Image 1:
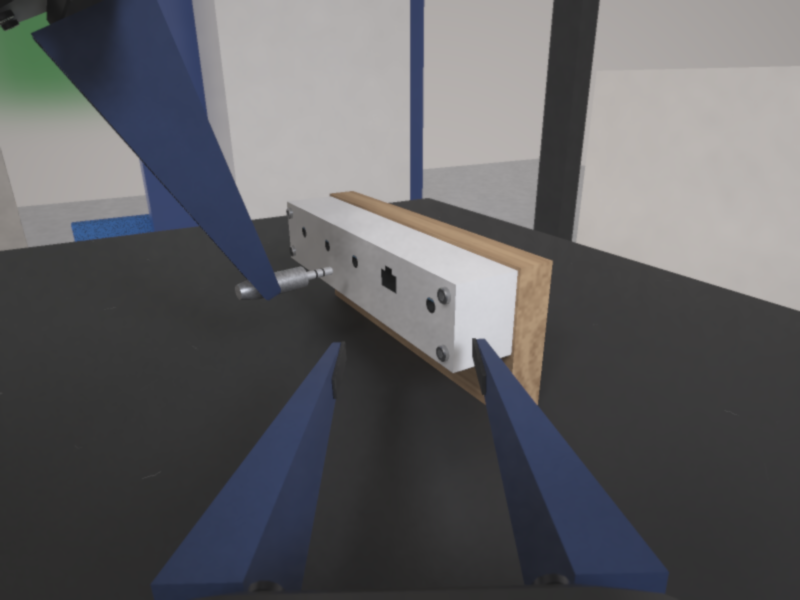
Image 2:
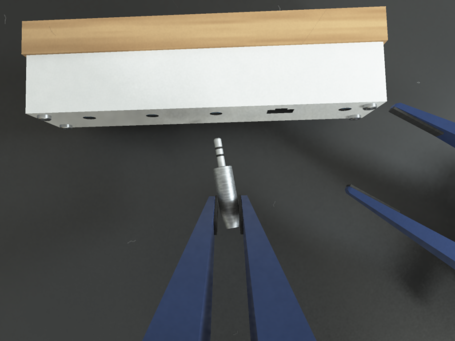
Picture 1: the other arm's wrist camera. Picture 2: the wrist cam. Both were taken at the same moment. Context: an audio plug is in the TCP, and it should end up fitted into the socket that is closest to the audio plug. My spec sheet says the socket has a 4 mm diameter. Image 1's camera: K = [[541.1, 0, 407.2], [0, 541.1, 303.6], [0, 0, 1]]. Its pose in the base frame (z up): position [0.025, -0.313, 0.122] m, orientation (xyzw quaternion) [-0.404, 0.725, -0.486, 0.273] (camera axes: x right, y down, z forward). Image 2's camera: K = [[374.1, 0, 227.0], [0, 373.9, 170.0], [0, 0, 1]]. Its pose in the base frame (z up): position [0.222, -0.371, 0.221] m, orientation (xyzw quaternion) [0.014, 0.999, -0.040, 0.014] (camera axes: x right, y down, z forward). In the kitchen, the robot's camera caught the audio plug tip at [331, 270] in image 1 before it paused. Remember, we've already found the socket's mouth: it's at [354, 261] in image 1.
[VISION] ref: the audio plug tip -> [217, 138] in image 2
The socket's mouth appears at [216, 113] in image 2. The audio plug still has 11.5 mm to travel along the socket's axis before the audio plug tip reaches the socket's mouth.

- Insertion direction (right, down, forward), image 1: [0.85, -0.20, 0.48]
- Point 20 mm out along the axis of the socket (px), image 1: [312, 269]
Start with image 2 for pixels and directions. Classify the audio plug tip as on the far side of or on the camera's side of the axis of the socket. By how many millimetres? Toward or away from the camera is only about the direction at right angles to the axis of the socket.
2 mm to the far side
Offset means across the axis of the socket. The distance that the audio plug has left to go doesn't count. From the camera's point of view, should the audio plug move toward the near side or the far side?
Toward the near side.
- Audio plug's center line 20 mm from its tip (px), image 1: [289, 280]
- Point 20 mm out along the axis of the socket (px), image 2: [217, 156]
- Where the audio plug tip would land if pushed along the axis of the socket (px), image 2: [216, 114]
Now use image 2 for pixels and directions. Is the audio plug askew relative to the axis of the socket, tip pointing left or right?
Left
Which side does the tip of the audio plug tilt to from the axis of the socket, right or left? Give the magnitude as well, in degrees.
8° left
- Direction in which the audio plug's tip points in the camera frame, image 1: [0.77, -0.24, 0.60]
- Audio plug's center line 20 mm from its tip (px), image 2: [224, 180]
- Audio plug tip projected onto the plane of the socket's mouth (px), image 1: [355, 265]
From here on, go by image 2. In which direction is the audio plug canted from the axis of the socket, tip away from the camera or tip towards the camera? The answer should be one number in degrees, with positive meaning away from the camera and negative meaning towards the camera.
+1
